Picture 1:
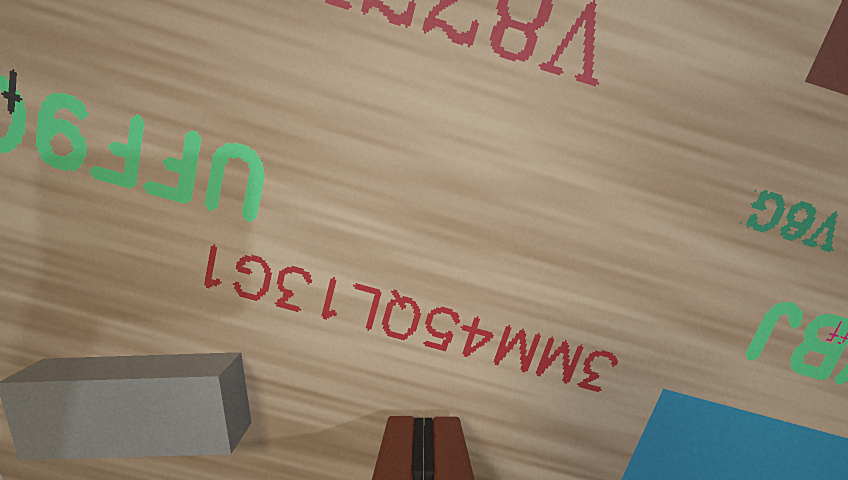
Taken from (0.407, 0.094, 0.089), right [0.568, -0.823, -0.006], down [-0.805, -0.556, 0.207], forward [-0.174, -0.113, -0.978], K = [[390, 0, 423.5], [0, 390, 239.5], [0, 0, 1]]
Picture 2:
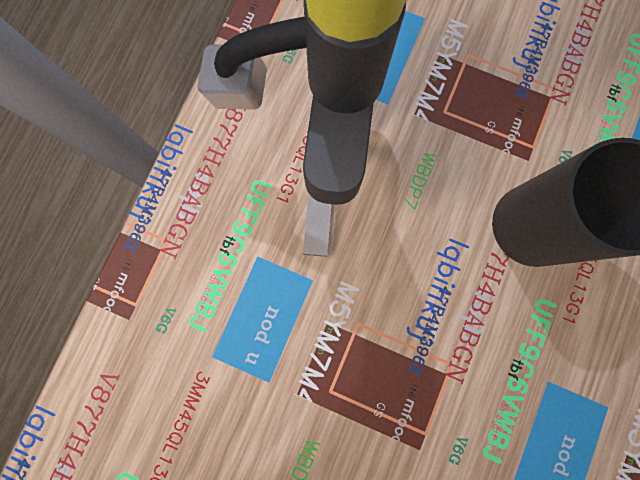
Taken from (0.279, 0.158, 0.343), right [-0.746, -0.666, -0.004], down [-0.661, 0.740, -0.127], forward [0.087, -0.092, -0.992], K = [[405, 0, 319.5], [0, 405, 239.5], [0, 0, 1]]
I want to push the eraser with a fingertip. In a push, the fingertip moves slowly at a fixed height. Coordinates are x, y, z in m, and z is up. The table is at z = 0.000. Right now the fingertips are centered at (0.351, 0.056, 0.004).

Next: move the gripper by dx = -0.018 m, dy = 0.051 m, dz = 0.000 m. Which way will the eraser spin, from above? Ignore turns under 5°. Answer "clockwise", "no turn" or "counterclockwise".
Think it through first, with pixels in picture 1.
The push goes from (423, 433) to (210, 382).
In picture 1, it goes mostly left.
The center of mass is at (133, 404). Projected to the push's height, it's at (137, 401).
The push's line passes above the center of mass.
Pushing left, above the center of mass, turns it counterclockwise.
Answer: counterclockwise

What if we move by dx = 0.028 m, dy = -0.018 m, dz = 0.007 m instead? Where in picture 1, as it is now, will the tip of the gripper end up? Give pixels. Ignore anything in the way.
(561, 406)

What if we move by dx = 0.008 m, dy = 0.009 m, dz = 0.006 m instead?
(411, 407)
